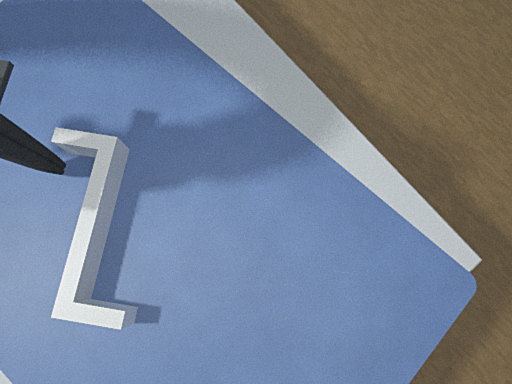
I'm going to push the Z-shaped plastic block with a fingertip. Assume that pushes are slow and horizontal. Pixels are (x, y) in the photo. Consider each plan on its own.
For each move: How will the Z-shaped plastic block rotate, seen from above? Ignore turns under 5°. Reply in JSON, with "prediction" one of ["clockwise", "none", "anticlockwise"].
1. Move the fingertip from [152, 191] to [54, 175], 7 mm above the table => {"prediction": "anticlockwise"}
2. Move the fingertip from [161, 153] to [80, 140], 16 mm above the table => {"prediction": "anticlockwise"}
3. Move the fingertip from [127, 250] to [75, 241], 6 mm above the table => {"prediction": "clockwise"}
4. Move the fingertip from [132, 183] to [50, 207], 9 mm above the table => {"prediction": "anticlockwise"}
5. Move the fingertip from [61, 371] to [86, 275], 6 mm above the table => {"prediction": "none"}
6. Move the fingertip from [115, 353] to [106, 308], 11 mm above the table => {"prediction": "none"}
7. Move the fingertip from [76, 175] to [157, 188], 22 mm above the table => {"prediction": "clockwise"}
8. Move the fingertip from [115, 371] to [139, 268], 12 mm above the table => {"prediction": "anticlockwise"}
